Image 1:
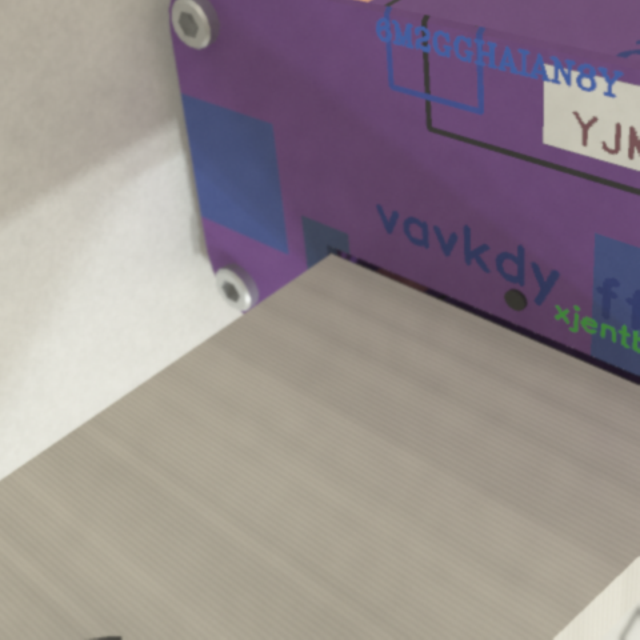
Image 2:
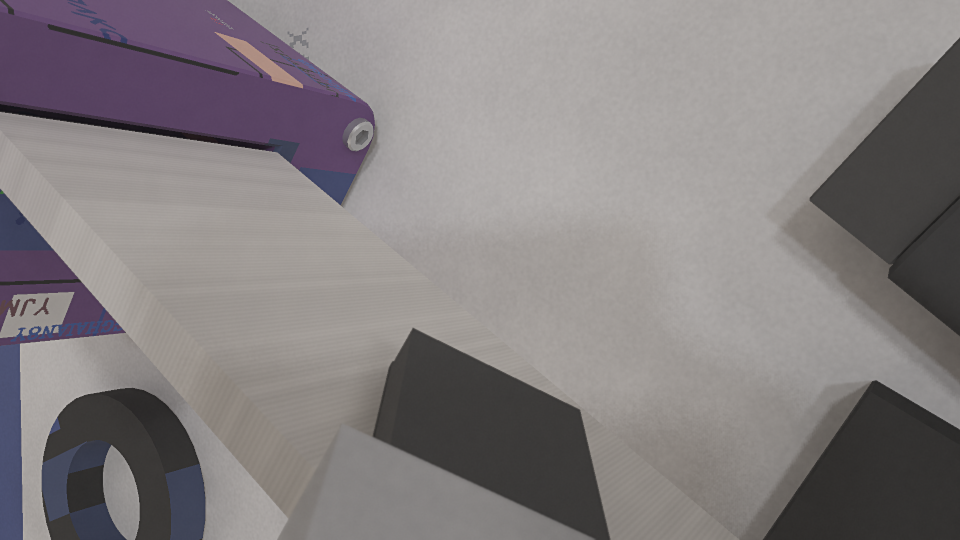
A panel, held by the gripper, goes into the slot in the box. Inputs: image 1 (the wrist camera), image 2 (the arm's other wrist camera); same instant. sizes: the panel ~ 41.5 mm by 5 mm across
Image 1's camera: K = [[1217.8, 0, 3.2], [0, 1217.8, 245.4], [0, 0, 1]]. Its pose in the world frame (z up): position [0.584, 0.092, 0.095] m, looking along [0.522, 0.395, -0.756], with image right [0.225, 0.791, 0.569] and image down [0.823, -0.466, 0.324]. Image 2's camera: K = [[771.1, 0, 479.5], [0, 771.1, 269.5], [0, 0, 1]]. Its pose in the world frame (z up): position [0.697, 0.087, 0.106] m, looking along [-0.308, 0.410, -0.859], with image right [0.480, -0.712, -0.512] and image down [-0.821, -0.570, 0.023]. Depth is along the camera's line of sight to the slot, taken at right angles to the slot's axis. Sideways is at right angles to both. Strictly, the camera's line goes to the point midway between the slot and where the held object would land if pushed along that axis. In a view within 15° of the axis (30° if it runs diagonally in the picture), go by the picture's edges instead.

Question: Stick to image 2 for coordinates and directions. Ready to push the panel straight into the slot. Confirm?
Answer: Yes. It's lined up and straight, so guide it straight in.
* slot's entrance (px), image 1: (517, 354)
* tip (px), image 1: (516, 353)
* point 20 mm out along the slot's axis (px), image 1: (365, 476)
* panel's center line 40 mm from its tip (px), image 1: (183, 619)
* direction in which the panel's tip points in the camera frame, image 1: [0.79, -0.47, 0.39]
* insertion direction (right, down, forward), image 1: [0.79, -0.47, 0.40]
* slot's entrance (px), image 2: (148, 148)
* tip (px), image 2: (148, 151)
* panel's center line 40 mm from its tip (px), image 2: (351, 341)
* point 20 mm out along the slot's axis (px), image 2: (240, 235)
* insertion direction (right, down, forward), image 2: [-0.71, -0.57, 0.41]
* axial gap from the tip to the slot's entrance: 0 mm
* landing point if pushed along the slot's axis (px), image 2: (147, 150)
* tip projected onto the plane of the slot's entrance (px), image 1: (517, 352)

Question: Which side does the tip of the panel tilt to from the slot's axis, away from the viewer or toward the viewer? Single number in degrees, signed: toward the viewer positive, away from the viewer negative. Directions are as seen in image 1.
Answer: 0
